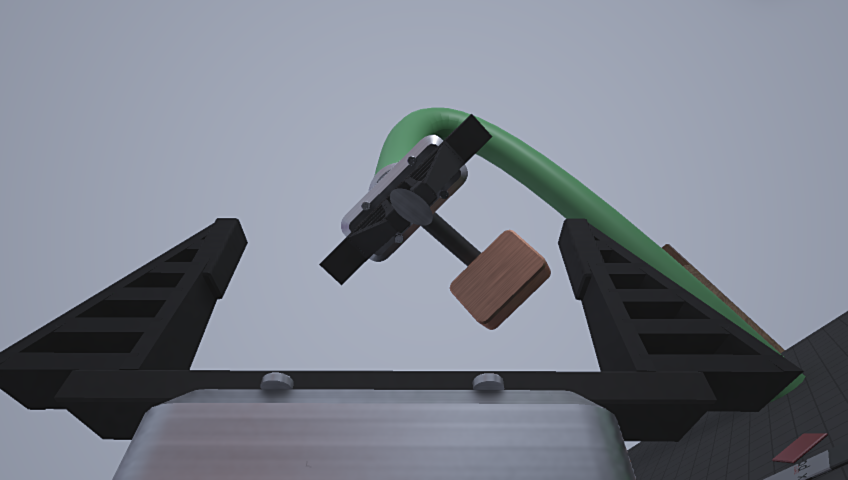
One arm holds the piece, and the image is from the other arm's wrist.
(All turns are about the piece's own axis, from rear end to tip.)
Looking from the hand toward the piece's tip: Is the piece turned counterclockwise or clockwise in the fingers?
Clockwise

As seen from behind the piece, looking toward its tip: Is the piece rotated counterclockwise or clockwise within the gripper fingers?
Clockwise

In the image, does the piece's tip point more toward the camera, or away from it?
Toward

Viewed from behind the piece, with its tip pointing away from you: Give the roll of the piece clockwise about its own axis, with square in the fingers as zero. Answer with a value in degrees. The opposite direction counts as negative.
8

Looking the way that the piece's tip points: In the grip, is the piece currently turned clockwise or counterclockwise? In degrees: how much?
Clockwise, 8 deg
